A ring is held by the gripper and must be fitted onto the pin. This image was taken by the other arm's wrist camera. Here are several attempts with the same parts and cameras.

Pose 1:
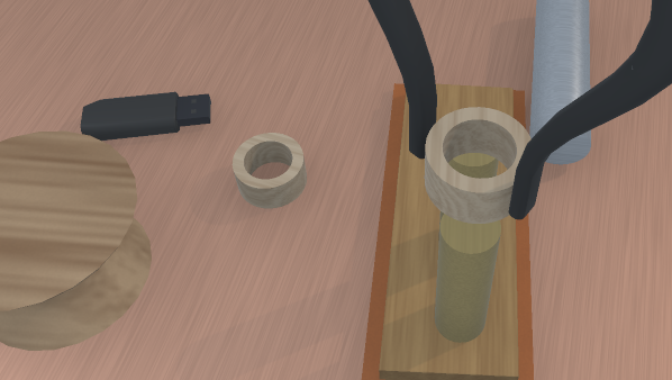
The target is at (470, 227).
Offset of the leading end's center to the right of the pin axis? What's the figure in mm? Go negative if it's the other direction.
0.0

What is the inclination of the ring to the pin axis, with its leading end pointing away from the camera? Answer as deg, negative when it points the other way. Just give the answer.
0

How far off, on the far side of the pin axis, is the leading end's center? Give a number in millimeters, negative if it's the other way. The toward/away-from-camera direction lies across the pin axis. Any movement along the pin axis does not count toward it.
0.0
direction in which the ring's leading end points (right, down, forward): [-0.05, 0.64, 0.77]

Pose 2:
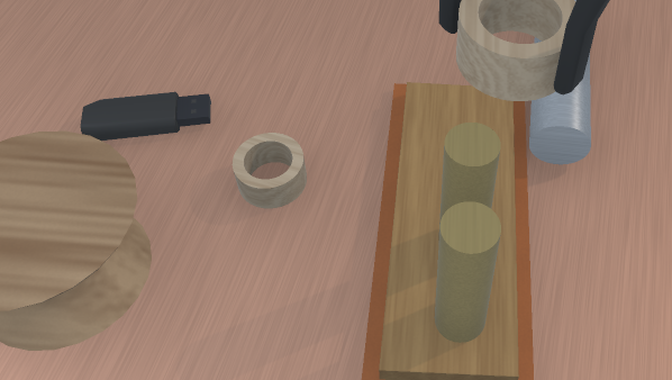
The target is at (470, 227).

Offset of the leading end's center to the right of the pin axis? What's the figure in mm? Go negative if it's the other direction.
4.9

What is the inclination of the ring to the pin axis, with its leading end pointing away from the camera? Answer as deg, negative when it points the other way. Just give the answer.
0

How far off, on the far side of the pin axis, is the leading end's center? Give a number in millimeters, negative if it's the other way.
8.5
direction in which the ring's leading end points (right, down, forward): [-0.05, 0.64, 0.77]

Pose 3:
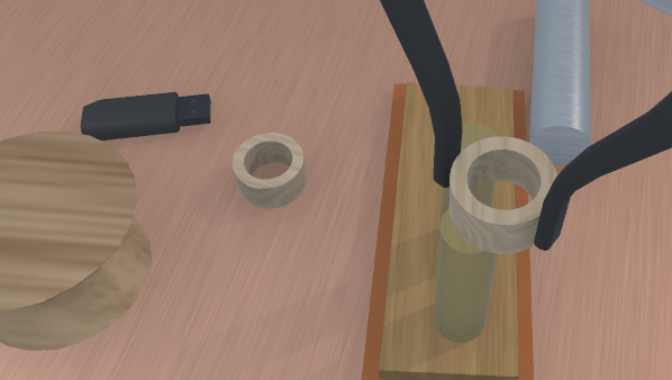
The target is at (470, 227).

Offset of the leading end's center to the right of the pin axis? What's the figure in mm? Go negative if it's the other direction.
6.9

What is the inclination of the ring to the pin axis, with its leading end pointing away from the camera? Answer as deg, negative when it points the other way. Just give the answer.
1

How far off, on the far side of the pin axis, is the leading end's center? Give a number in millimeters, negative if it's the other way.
-4.0
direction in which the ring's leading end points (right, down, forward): [-0.02, 0.63, 0.77]

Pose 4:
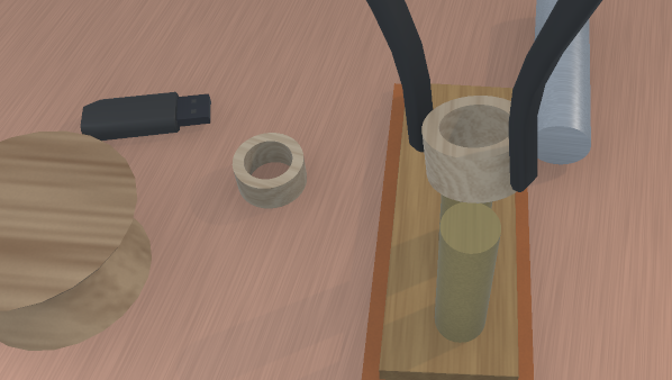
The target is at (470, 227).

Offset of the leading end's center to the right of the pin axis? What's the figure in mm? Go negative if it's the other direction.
0.4

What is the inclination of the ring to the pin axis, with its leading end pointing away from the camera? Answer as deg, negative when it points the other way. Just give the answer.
-15

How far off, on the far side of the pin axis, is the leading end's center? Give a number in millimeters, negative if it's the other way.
0.0
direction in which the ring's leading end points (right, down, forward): [0.06, 0.82, 0.57]

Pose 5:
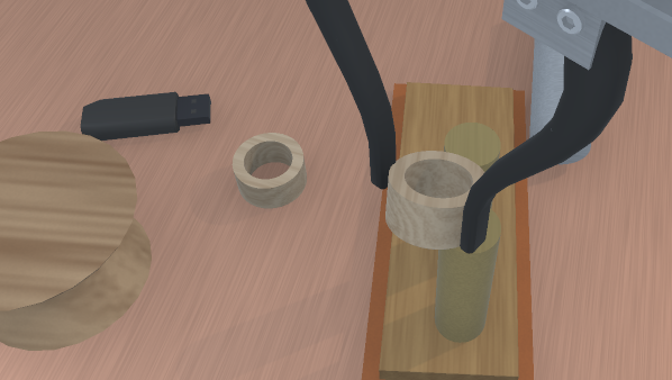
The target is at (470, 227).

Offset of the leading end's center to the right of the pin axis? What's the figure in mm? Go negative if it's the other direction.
-9.8

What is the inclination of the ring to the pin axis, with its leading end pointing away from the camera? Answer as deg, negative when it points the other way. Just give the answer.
-20

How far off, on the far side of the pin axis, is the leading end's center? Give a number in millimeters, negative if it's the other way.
-1.3
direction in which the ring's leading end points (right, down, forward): [-0.11, 0.86, 0.50]

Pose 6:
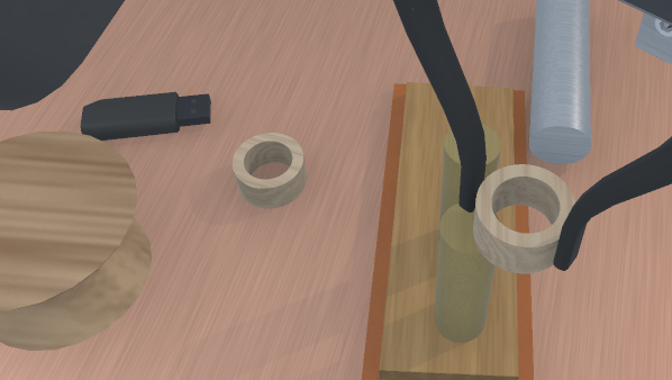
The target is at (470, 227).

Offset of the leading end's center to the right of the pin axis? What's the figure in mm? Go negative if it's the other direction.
13.2

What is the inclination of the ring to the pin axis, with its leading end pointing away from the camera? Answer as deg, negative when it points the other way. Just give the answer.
0
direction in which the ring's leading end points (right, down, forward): [-0.04, 0.64, 0.76]

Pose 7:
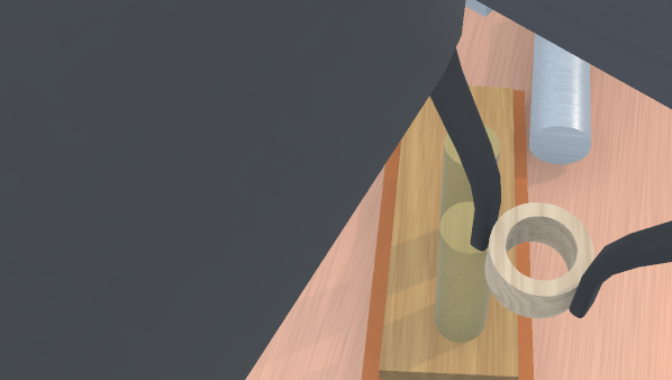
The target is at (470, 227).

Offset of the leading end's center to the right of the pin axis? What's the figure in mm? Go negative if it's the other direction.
18.2

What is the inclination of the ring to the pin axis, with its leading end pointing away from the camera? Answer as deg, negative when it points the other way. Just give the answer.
2

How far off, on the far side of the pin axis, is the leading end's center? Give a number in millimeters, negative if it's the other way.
-10.7
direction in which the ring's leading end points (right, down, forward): [-0.06, 0.60, 0.80]

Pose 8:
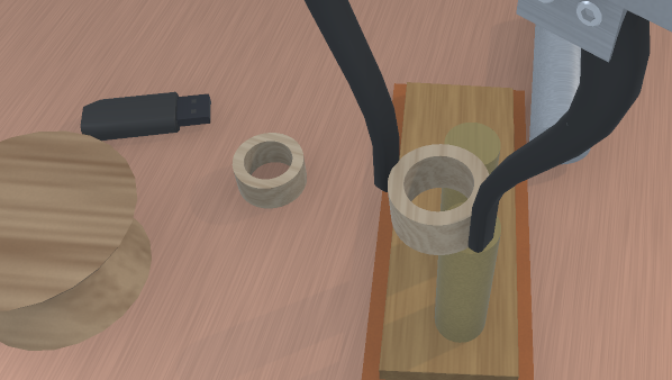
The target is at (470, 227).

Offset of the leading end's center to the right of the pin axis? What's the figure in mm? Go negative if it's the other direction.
-8.1

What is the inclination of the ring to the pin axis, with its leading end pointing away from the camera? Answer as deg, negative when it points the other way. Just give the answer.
-2

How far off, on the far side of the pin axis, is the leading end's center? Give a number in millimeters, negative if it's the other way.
-1.4
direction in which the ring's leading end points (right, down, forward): [0.01, 0.67, 0.74]
